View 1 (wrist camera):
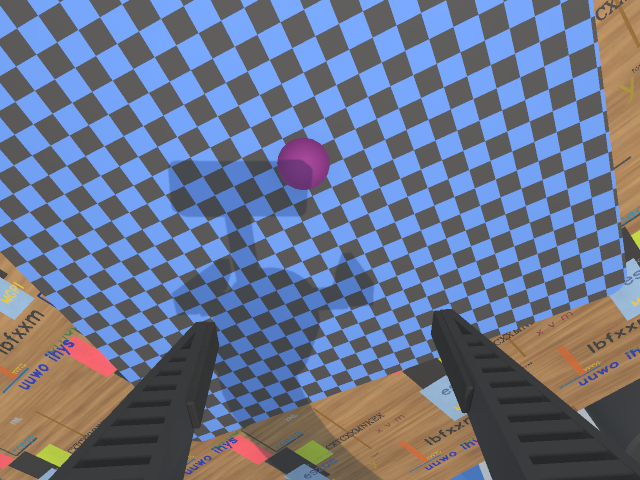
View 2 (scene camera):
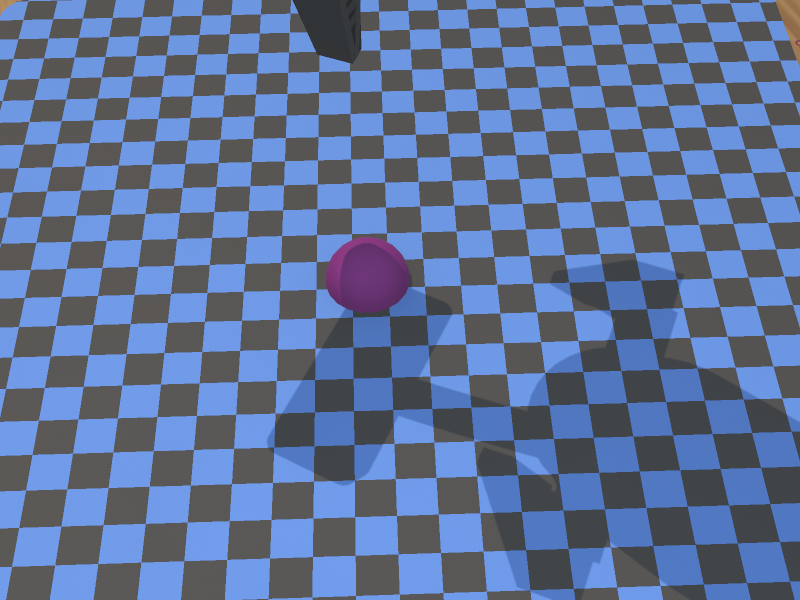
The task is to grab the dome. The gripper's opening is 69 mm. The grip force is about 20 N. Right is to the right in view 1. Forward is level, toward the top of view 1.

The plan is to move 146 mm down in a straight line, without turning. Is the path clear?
No.
